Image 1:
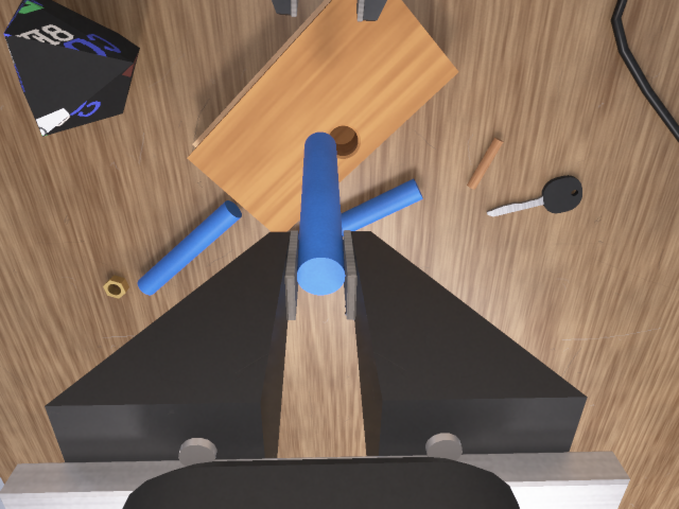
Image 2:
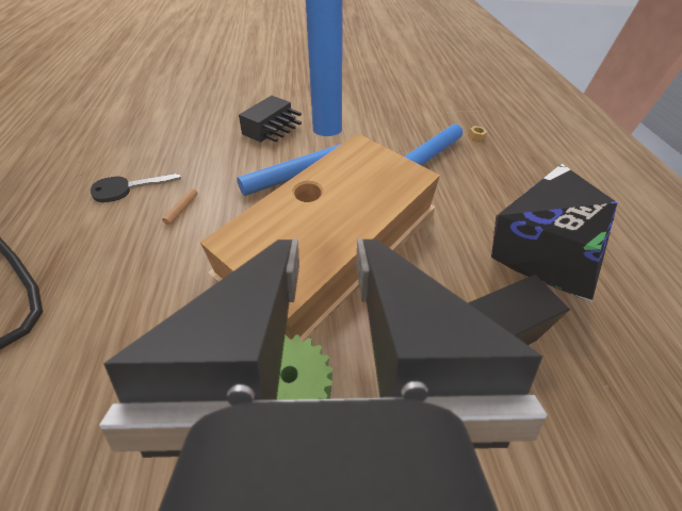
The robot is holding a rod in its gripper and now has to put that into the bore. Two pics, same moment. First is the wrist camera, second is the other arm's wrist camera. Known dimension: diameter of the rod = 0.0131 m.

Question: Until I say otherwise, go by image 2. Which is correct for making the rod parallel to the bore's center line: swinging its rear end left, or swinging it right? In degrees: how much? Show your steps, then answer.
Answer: Leading end at (327, 129)
30 mm back along its center line: (325, 54)
If it were straight, that would be at (326, 59)
The difference has a component of 0.1 px left
At about 2.62 px/mm, that's 0.1 / 2.62 = 0.0 mm
Its rear end leans asin(0.0 / 30) = 0° that way
Answer: 0°
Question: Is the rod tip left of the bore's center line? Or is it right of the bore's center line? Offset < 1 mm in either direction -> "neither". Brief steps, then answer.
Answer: Leading end at (327, 129), bore at (307, 191)
Gap along the axis ≈ 44.3 mm
Pushed straight in, it lands at (328, 201)
Its miss has a component of 20.5 px right
Scale that way ≈ 1.8 px/mm
Offset = 20.5 / 1.8 = 11.4 mm
Answer: Right
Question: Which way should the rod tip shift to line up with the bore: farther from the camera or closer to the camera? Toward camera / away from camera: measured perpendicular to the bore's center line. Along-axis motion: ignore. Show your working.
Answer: Image 2: leading end at (327, 129), bore at (307, 191)
Image 1: leading end at (320, 147), bore at (343, 141)
Let g be the gap along the axis, d the offset away from image 2's camera, and s the offset to the right in image 2
s ≈ 11.4 mm
In image 2 it looks 26.3 mm out along the axis: 0.74 g + 0.68 d - 0.03 s = 26.3
In image 1 it looks 0.6 mm out along the axis: 0.25 g + 0.95 d - 0.18 s = 0.6
Solving: g = 44.1 mm, d = -8.8 mm
Answer: Farther
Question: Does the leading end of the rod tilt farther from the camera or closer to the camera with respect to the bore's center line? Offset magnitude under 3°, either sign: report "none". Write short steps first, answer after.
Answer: If it were straight, the rod would be seen about 57° from end-on
It's seen about 66° from end-on
Its rear end leans 66 - 57 = 9° farther from the camera, so its leading end points closer to the camera
Answer: Closer
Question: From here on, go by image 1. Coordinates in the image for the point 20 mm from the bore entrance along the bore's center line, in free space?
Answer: (344, 152)
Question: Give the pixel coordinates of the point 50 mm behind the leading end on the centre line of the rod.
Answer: (320, 210)
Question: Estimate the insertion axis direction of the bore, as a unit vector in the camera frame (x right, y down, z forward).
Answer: [-0.04, -0.46, 0.89]
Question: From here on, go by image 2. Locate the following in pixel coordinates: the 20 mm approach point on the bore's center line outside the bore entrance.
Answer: (305, 162)
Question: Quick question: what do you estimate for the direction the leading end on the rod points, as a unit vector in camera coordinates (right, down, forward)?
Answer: [0.00, 0.72, 0.70]
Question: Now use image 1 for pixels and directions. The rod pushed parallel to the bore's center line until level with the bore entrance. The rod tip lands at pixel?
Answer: (320, 123)
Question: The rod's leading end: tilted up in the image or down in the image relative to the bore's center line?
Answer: Up
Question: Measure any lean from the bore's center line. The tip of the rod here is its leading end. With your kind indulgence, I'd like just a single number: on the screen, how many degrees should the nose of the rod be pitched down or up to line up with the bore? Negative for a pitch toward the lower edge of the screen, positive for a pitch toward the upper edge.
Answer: -9°
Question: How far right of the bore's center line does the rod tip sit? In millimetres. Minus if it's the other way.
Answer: -11.2
